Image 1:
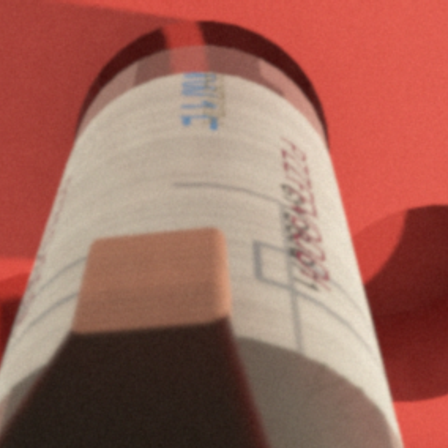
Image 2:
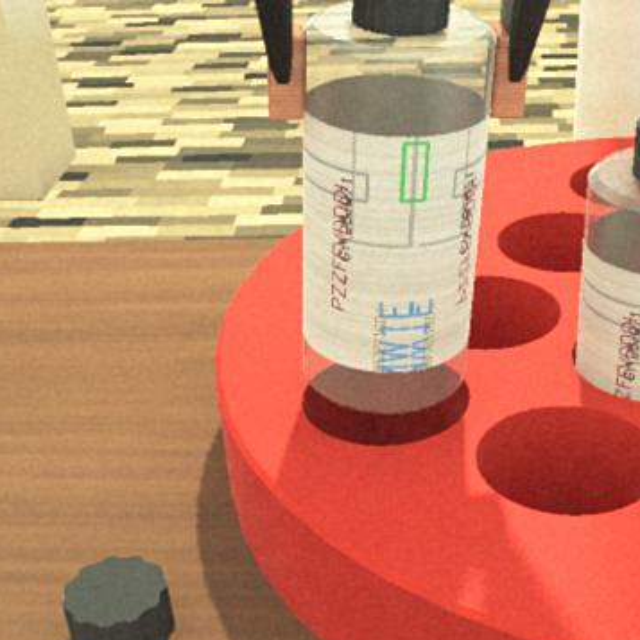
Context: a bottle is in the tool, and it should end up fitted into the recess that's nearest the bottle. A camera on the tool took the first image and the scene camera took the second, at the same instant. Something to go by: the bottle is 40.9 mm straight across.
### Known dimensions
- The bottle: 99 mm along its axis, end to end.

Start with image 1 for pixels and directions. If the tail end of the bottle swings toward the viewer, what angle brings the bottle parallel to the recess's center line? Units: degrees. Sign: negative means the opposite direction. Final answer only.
5
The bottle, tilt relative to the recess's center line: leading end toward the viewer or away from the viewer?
Toward
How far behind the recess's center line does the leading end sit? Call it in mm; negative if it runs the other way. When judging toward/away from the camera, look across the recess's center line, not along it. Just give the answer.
-0.3
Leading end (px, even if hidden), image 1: [199, 176]
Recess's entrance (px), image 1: [200, 162]
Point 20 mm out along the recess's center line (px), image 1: [197, 210]
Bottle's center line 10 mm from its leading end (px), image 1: [198, 205]
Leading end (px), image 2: [383, 373]
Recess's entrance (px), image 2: [385, 396]
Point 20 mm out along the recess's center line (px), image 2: [382, 329]
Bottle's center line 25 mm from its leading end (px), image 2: [387, 285]
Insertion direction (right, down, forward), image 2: [0.05, 0.82, 0.57]
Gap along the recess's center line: 7.1 mm
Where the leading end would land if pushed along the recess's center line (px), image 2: [384, 396]
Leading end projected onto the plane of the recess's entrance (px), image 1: [200, 160]
